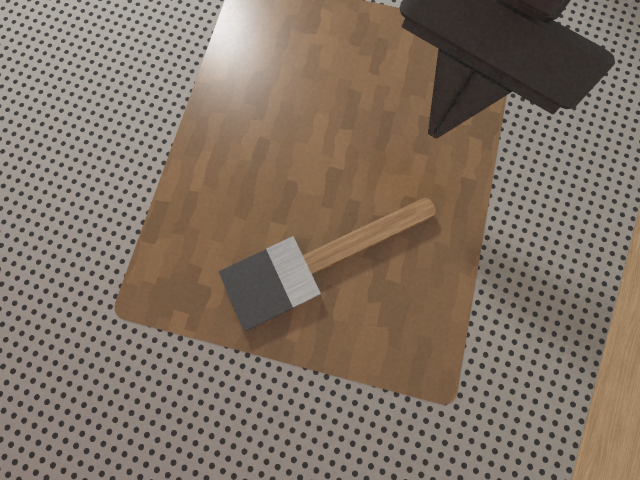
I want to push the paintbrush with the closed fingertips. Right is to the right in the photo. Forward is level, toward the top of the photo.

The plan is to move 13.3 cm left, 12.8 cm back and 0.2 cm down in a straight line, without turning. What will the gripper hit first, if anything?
Nothing
